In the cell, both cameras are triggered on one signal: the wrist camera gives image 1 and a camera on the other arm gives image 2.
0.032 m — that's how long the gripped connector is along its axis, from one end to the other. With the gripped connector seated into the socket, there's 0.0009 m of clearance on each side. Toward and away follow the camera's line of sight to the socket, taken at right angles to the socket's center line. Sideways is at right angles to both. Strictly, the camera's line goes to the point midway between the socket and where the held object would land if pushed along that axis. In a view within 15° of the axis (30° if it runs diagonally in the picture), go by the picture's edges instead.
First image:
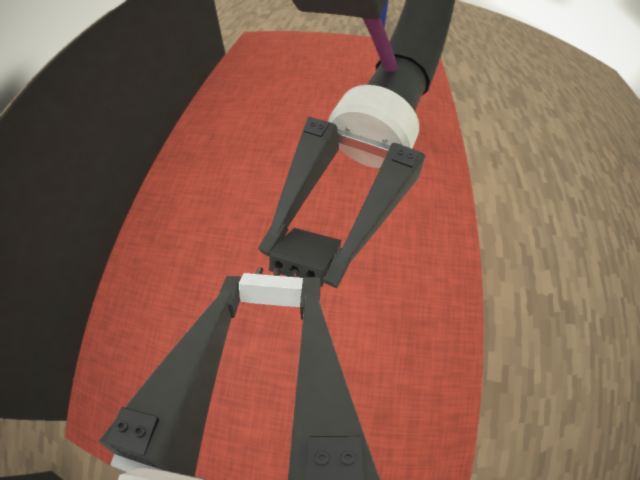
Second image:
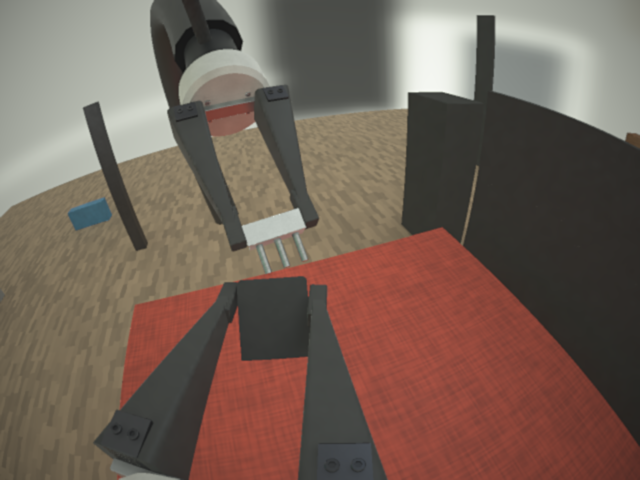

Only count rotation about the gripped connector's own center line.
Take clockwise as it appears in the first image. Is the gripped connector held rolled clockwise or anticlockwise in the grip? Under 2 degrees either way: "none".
Clockwise
